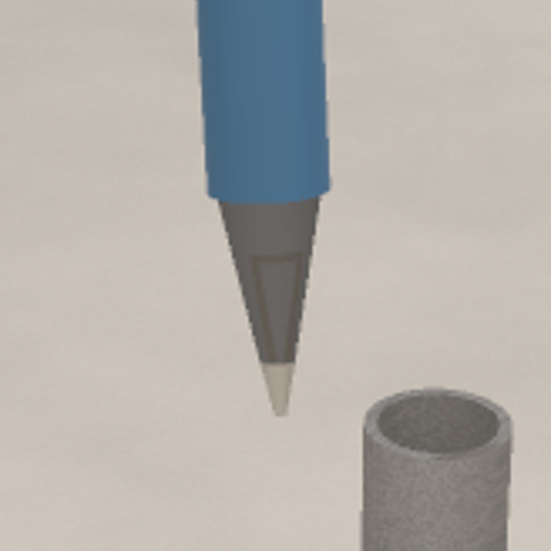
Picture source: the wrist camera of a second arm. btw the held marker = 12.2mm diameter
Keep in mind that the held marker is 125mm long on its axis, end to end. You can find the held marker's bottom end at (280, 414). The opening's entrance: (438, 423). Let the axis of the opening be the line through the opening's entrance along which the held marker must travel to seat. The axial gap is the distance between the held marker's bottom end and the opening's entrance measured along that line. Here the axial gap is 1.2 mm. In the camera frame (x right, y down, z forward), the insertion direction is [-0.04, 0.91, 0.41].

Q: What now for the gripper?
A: Tilt the held marker's rear end 3 degrees to the right and 10 degrees toward the viewer, pivoting on its bottom. Move the held marker 16.1 mm to the right and 0.8 mm away from the viewer. Then push it straight in.
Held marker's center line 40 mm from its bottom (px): (260, 22)
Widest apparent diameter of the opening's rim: 122 px
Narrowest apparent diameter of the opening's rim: 59 px
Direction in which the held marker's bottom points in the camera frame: [0.03, 0.97, 0.25]
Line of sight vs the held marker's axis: 72 degrees
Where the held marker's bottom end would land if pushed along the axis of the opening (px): (280, 424)
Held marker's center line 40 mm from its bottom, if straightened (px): (281, 40)
